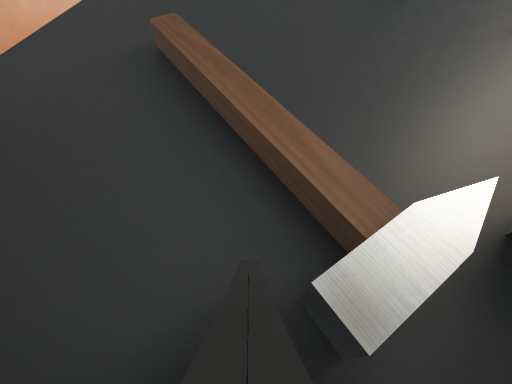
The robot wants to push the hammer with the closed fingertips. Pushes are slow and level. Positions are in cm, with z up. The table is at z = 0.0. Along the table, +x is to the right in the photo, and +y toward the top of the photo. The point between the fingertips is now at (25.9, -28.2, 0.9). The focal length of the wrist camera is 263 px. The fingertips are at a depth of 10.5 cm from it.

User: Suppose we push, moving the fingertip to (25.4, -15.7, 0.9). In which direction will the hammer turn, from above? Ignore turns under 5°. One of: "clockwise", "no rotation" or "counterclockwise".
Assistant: clockwise
